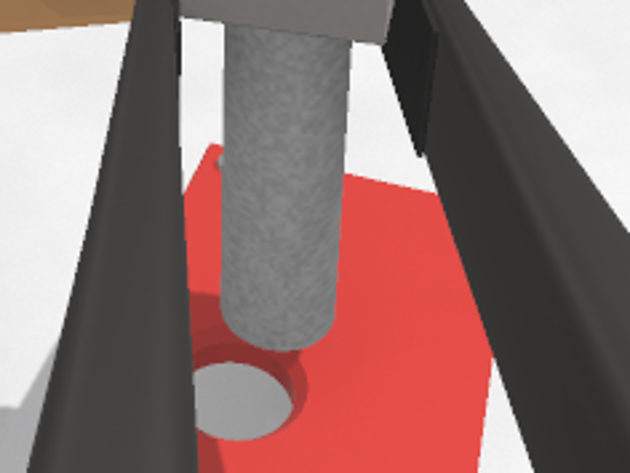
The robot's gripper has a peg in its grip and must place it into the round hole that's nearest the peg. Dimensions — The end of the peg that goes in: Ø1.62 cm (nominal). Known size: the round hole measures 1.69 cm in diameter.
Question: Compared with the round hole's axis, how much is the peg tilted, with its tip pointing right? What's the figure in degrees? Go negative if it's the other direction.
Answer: 1

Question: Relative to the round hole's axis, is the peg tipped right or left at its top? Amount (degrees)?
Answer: Left, 1 degree

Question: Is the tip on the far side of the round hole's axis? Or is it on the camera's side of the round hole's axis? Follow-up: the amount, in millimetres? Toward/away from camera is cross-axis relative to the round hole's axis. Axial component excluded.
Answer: Far side, 7.7 mm

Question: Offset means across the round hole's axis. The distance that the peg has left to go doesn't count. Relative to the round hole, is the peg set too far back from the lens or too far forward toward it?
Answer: Too far back from the lens, 7.7 mm.

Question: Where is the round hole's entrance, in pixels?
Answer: (234, 380)

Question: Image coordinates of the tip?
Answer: (277, 318)

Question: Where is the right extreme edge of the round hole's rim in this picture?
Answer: (295, 386)

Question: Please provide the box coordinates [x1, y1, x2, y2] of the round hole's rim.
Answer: [173, 334, 294, 430]

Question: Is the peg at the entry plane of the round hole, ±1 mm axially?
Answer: No

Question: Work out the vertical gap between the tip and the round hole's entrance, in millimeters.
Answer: 4.6 mm

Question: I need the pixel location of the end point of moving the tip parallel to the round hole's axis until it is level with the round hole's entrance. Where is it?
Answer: (275, 342)

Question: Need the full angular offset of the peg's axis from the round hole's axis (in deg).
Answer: 1 degree
